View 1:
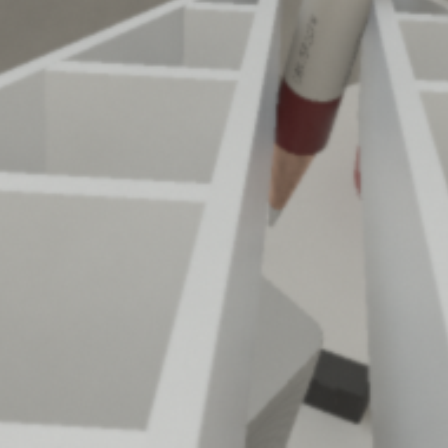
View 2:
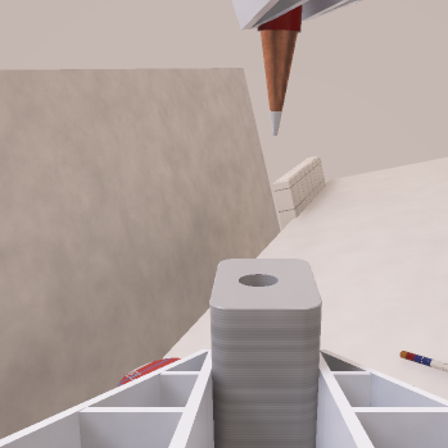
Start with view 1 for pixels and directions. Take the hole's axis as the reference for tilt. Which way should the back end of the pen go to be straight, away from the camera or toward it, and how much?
Away from the camera, 3 degrees.
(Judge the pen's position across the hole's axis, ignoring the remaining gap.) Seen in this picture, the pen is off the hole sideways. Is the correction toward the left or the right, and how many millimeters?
Toward the left, 4 mm
